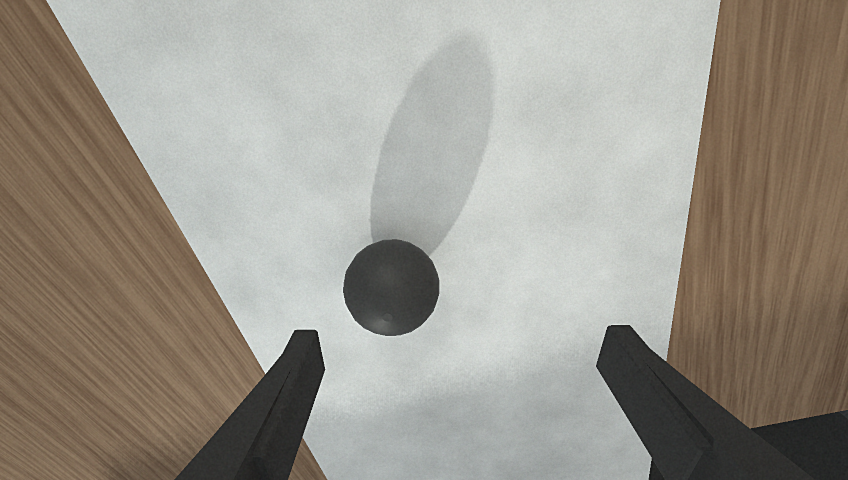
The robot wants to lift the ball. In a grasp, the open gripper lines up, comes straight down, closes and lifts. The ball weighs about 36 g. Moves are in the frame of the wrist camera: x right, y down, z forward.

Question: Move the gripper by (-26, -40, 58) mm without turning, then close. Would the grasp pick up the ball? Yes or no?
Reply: No
